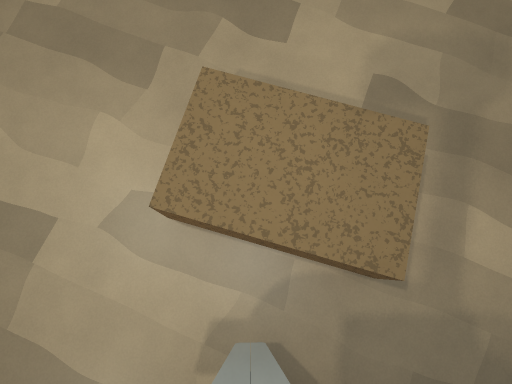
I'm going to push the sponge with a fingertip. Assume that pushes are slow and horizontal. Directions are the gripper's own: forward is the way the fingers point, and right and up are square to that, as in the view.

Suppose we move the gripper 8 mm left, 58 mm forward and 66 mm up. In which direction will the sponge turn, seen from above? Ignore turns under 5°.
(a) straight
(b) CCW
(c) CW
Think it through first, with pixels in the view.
The push goes from (250, 345) to (230, 134).
In the view, it goes mostly up.
The center of mass is at (290, 174).
The push's line passes left of the center of mass.
Pushing up, left of the center of mass, turns it clockwise.
Answer: c

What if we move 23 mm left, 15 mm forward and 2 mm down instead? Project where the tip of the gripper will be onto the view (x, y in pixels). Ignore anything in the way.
(196, 317)

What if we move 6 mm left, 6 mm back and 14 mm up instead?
(233, 335)

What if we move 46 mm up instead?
(248, 249)

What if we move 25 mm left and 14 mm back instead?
(178, 383)
